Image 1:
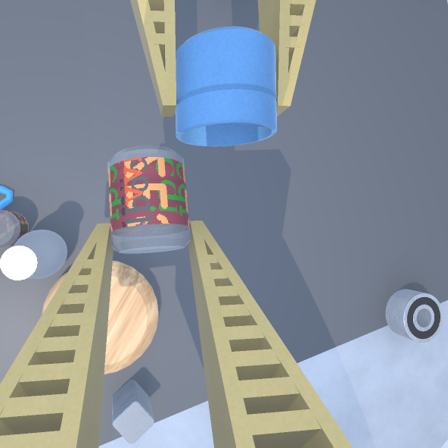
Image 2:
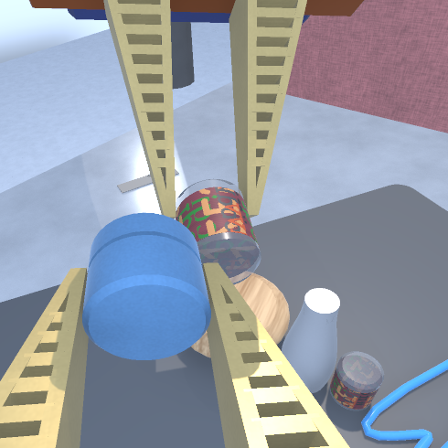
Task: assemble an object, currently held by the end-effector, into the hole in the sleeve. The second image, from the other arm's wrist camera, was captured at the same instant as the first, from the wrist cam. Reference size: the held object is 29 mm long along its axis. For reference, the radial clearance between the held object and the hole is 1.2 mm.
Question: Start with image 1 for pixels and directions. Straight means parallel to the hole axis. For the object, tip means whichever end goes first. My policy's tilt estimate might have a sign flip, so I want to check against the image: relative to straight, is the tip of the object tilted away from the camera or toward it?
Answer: The tip is tilted away from the camera.

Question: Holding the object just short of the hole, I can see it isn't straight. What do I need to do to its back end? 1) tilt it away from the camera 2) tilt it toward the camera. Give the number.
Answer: 1

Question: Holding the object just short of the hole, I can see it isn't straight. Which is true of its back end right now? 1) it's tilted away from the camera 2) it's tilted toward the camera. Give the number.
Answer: 2

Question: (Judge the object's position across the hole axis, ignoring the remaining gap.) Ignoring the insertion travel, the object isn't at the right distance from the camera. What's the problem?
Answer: It's too far from the camera.

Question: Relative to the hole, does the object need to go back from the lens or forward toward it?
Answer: Forward toward the lens, 7 mm.

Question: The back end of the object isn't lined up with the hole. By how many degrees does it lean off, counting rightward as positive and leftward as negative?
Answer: +3°

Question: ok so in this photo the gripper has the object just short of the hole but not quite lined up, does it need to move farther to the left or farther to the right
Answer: farther to the right

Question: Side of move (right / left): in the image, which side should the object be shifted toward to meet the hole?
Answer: Right

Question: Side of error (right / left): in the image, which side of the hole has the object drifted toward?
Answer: Left
